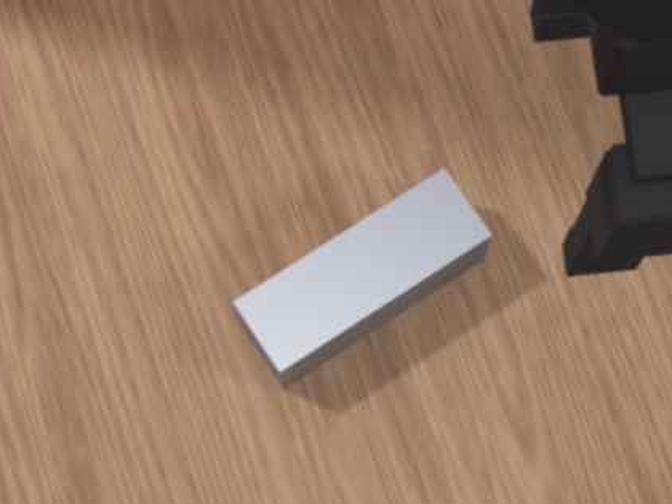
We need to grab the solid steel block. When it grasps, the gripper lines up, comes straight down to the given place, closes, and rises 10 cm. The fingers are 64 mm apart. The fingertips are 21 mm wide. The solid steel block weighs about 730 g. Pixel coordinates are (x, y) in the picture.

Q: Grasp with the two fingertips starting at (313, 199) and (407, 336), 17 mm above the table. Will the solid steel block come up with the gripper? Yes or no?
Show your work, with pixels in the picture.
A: Way in: clear.
The fingers overlap it by 16 mm from their tips.
Width at the pads: 30 mm
Once gripped, the pads press on it head-on.
Weight: about 730 g
Center of mass: (362, 280), 2 mm horizontally from the middle of where it's gripped
The pads can hold that.
Answer: Yes
